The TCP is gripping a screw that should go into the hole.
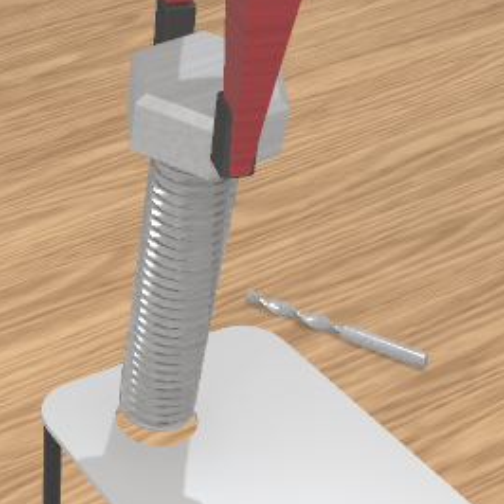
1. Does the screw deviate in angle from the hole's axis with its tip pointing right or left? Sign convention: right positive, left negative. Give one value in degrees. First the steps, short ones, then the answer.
Tip at (156, 403)
50 mm back along its center line: (178, 266)
If it were straight, that would be at (166, 247)
The difference has a component of 12.9 px right
At about 4.29 px/mm, that's 12.9 / 4.29 = 3.0 mm
Its back end leans asin(3.0 / 50) = 3° that way, so its tip points left
So: -3
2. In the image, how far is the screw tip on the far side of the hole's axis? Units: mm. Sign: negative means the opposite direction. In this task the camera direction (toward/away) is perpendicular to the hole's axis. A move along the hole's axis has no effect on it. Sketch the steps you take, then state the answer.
Tip at (156, 403), hole at (156, 418)
Gap along the axis ≈ 5.2 mm
Pushed straight in, it lands at (155, 418)
Its miss has a component of 0.7 px to the near side
Scale that way ≈ 2.57 px/mm
Offset = 0.7 / 2.57 = 0.3 mm
So: -0.3
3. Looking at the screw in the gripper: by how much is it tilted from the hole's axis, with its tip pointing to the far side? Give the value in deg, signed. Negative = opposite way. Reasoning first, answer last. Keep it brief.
If it were straight, the screw would be seen about 49° from end-on
It's seen about 41° from end-on
Its back end leans 49 - 41 = 8° to the near side, so its tip points to the far side
So: 8
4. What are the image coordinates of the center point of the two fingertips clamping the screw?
(199, 112)
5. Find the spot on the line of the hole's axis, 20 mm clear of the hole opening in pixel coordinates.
(160, 359)
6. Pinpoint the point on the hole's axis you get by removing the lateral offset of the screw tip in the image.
(157, 403)
